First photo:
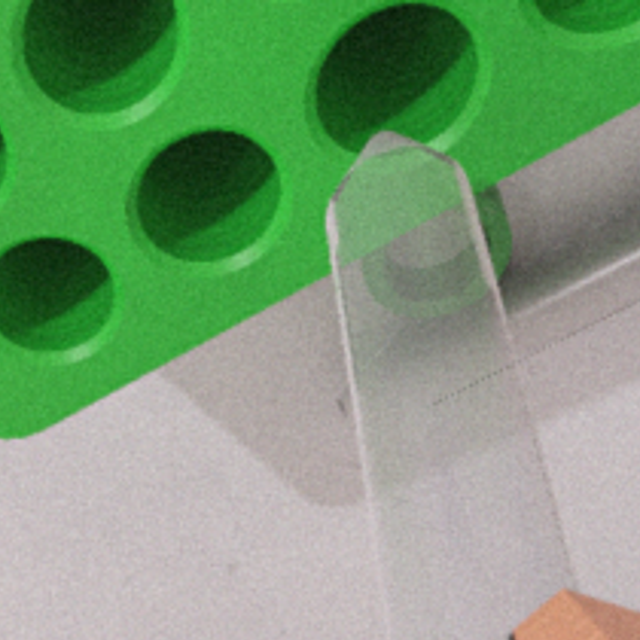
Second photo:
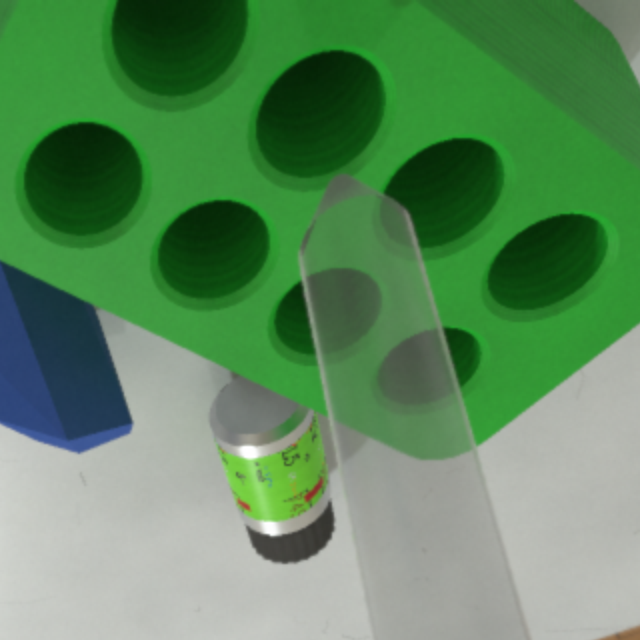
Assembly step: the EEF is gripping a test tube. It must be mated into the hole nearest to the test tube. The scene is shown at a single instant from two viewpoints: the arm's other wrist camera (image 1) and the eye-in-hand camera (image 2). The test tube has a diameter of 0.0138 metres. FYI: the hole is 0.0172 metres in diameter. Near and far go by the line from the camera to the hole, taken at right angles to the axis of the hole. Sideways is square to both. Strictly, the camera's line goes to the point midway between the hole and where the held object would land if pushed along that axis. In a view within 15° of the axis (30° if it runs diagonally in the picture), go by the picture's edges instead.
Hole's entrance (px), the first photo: (396, 89)
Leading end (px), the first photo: (383, 146)
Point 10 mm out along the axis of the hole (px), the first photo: (406, 136)
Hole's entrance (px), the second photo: (321, 123)
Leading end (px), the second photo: (340, 186)
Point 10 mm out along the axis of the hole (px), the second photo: (331, 168)
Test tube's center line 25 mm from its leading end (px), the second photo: (371, 314)
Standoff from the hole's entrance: 10.9 mm
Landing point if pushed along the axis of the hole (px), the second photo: (328, 136)
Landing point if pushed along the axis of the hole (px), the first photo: (373, 94)

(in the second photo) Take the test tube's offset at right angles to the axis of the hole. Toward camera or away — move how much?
2.3 mm toward the camera.

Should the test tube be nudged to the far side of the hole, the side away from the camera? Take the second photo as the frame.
No

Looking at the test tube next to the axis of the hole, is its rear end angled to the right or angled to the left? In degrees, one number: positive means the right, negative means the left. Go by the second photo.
0

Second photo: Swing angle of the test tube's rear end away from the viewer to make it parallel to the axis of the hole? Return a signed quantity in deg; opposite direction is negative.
1
